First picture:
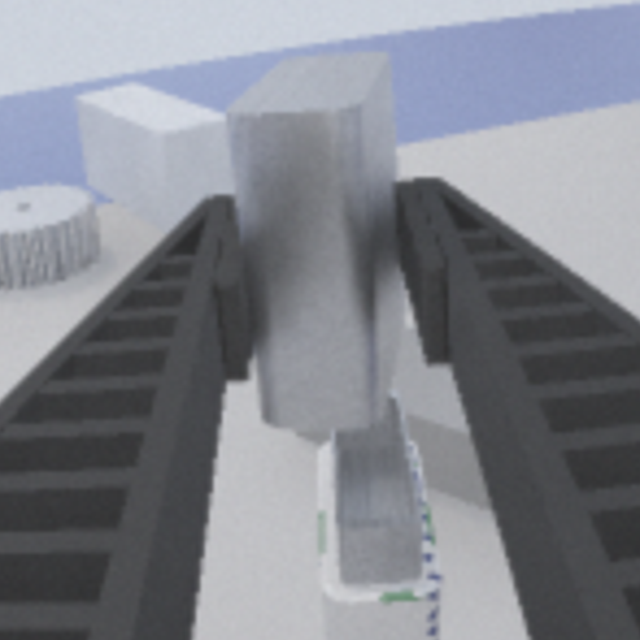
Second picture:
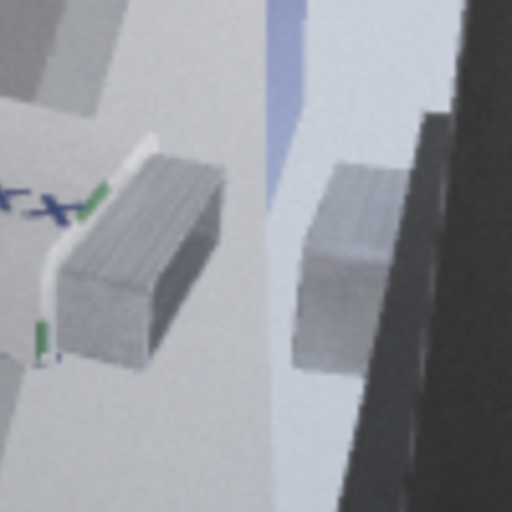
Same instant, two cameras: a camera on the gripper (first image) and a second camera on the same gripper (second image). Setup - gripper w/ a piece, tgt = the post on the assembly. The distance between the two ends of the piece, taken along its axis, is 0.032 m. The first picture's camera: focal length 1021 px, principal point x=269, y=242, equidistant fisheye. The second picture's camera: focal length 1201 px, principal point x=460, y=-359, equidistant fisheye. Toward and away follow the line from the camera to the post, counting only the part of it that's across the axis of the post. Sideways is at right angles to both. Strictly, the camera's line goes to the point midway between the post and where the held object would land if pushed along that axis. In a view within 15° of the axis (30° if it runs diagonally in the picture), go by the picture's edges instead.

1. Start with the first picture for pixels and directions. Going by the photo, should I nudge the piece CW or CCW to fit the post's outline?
Nudge it 11° CCW.
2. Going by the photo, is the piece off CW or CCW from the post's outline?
It's off 11° CW.
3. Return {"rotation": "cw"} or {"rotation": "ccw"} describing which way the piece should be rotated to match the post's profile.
{"rotation": "ccw"}
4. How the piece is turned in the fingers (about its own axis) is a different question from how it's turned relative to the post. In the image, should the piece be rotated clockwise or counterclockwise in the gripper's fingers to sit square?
counterclockwise
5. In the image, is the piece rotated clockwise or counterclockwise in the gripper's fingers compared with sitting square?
clockwise
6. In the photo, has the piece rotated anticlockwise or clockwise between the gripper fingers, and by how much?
It has rotated 11° clockwise between the fingers.
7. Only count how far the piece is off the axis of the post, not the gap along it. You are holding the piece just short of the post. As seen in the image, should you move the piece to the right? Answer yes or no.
Yes
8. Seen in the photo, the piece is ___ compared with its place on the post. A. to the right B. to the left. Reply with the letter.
B
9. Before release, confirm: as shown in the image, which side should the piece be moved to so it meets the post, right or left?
Right
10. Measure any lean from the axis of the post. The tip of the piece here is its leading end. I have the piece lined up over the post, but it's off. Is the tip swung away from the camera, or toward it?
Toward the camera.
